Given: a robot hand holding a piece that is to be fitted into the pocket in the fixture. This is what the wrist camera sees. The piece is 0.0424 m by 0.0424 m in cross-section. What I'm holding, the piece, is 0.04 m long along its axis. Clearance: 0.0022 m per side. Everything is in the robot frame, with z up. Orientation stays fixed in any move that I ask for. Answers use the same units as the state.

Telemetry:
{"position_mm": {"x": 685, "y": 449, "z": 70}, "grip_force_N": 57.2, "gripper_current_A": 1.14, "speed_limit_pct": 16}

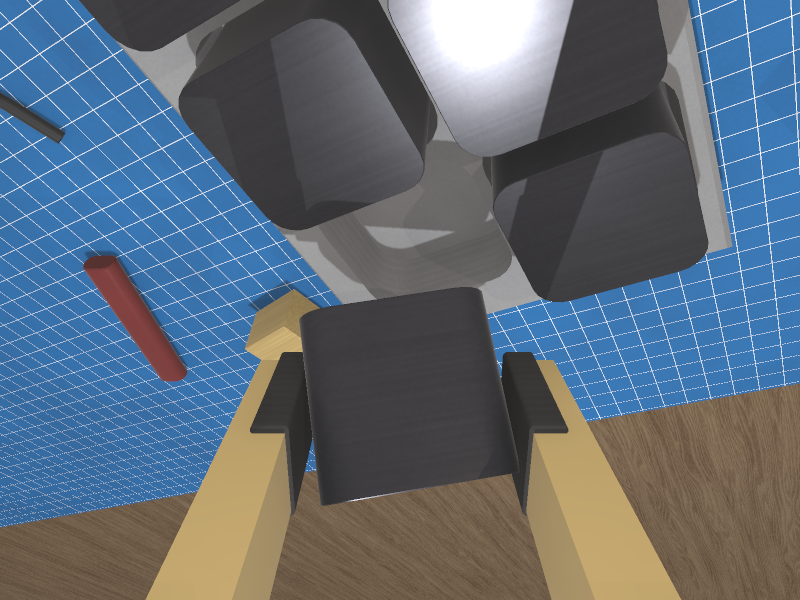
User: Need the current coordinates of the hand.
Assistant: {"x": 685, "y": 449, "z": 70}
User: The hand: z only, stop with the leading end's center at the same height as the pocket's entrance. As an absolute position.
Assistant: {"x": 685, "y": 449, "z": 38}
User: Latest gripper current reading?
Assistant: 1.14 A
